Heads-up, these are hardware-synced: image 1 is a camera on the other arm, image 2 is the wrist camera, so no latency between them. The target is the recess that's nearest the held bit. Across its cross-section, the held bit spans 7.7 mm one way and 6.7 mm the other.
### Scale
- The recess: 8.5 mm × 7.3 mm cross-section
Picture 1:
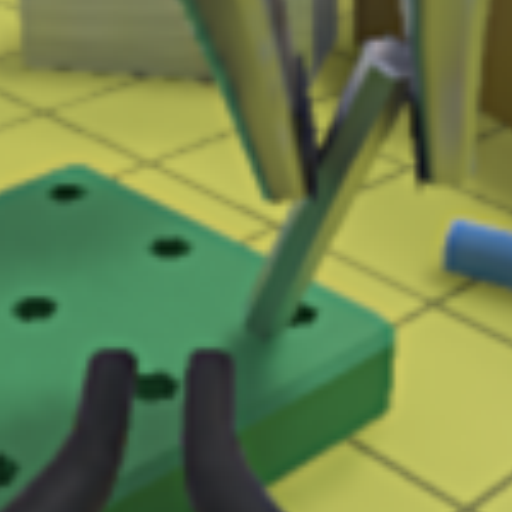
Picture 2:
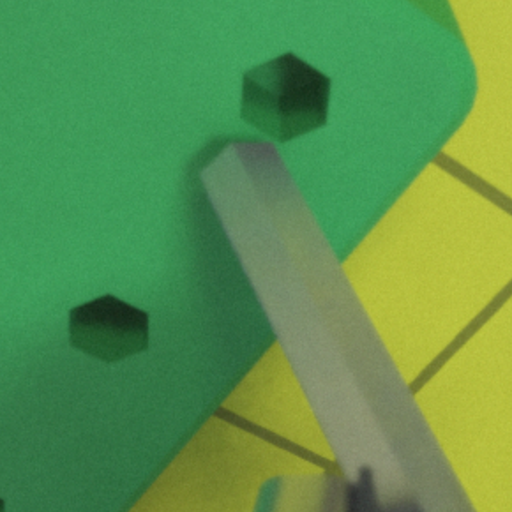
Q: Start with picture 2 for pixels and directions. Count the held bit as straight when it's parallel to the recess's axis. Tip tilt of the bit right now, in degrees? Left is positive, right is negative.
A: +20°
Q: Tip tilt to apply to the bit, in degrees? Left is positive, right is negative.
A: -20°
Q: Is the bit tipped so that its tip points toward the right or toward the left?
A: Its tip points toward the left.
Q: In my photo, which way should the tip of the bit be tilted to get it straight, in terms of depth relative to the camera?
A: Away from the camera
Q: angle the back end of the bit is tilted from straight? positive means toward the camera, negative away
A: -17°
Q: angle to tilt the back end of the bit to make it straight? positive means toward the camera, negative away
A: +17°
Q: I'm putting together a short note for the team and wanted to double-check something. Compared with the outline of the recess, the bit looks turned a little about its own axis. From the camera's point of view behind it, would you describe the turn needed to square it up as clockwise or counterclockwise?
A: Clockwise
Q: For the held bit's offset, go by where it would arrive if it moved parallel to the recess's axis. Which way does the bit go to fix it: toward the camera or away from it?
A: Toward the camera, 5.8 mm.
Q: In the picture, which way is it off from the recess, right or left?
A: left
